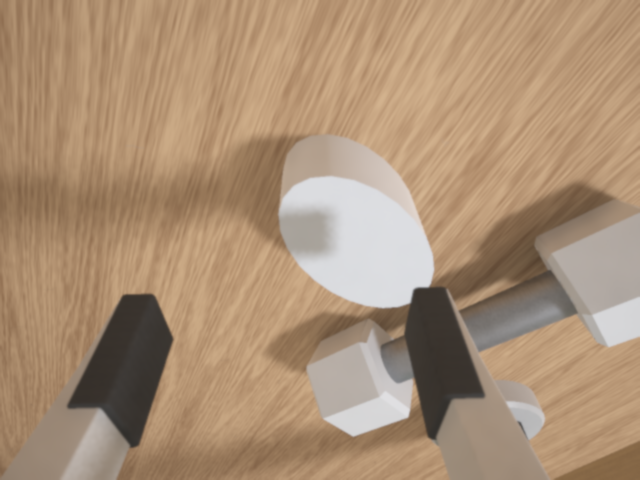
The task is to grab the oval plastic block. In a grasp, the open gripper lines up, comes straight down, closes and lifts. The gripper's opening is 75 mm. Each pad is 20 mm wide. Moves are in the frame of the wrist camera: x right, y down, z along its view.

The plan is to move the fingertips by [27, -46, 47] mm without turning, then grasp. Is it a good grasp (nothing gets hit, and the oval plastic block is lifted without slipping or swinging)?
Yes

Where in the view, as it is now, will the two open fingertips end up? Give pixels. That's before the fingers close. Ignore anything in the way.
[271, 188] and [444, 184]

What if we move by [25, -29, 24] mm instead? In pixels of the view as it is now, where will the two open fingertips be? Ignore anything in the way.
[258, 227] and [459, 223]

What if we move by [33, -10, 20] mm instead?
[279, 277] and [486, 272]

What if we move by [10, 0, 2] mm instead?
[199, 316] and [437, 310]

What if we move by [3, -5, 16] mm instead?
[191, 292] and [405, 287]

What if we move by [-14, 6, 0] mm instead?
[120, 337] and [362, 331]

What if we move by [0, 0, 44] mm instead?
[207, 296] and [384, 292]

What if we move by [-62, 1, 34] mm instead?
[44, 303] and [232, 299]
